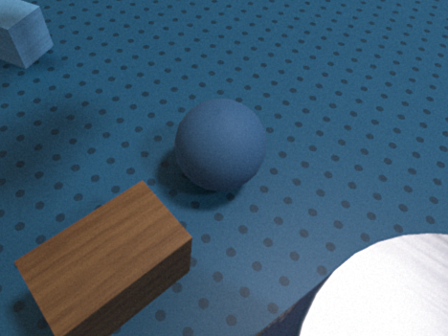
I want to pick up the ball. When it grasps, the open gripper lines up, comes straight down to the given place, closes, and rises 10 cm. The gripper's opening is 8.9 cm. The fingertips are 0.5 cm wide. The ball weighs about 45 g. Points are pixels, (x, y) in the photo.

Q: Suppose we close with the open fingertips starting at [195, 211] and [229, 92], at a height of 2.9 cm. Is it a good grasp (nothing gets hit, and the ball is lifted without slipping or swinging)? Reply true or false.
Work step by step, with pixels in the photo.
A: Way in: clear.
The fingers overlap it by 2.4 cm from their tips.
Width at the pads: 5.1 cm
Once gripped, the pads press on it about 15° from head-on.
Weight: about 45 g
Center of mass: [219, 145], 0.3 cm horizontally from the middle of where it's gripped
The pads can hold that.
Answer: true
